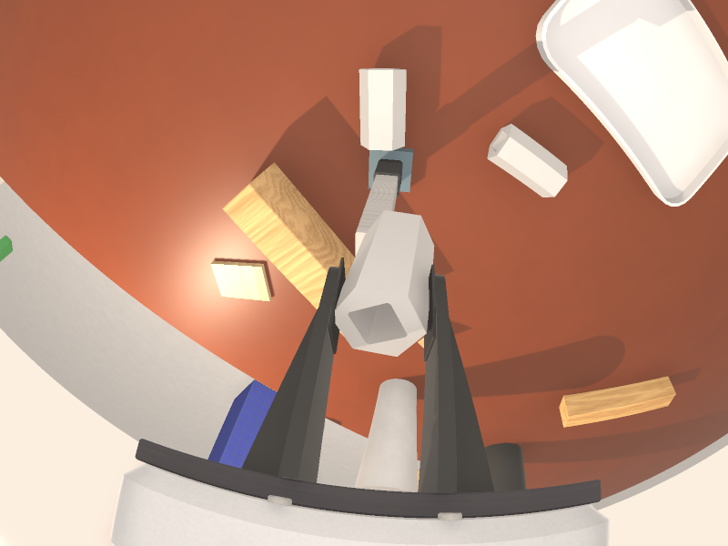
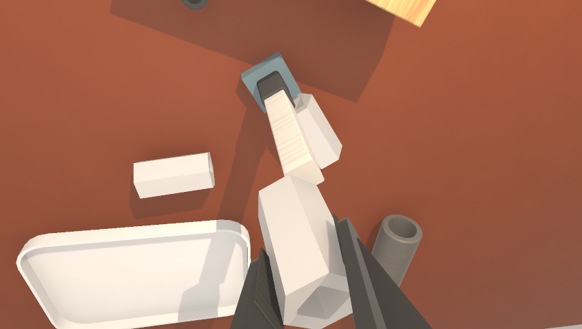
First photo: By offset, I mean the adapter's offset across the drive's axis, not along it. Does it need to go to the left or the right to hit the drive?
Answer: left

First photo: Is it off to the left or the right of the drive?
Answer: right

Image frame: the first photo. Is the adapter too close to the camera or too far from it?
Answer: Too close

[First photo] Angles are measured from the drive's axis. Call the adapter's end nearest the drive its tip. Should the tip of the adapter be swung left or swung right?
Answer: It should be swung left.

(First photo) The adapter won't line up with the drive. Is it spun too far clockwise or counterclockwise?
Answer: It's spun 28° too far counterclockwise.

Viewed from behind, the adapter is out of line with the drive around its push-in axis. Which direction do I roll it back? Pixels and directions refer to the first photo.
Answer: Clockwise

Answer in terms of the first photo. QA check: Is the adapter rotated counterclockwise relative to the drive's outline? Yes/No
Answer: Yes
